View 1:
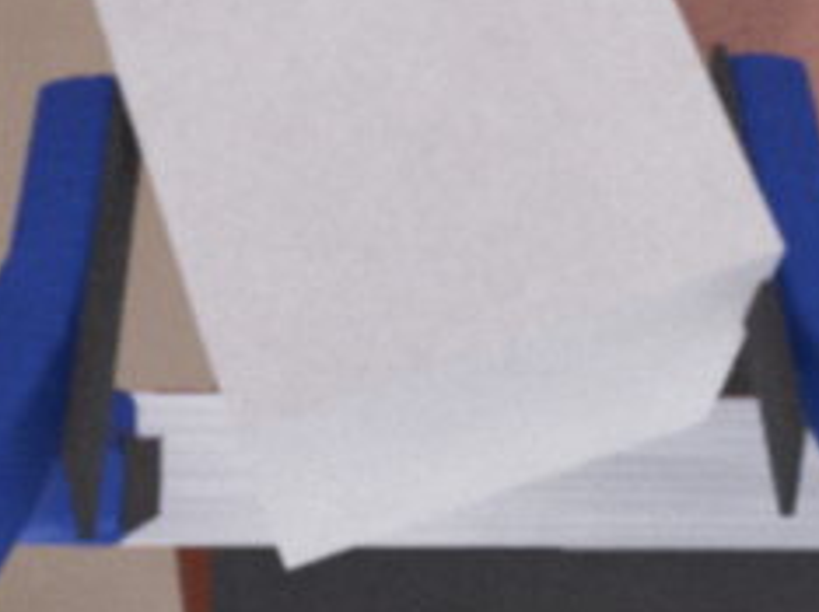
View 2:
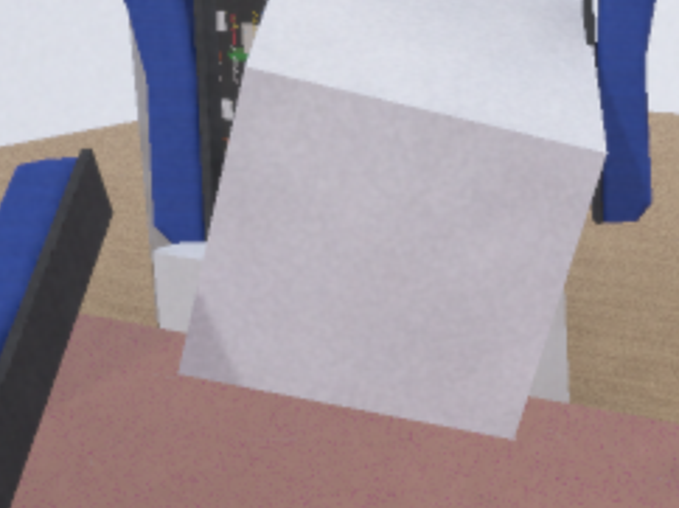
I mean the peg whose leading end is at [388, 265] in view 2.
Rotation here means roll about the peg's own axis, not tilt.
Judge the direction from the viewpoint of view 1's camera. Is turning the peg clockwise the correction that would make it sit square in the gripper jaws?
Yes

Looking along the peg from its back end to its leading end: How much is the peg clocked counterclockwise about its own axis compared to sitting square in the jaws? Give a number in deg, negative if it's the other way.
18

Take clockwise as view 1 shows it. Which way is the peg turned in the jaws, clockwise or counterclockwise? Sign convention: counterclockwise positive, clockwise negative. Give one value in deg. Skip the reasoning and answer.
18
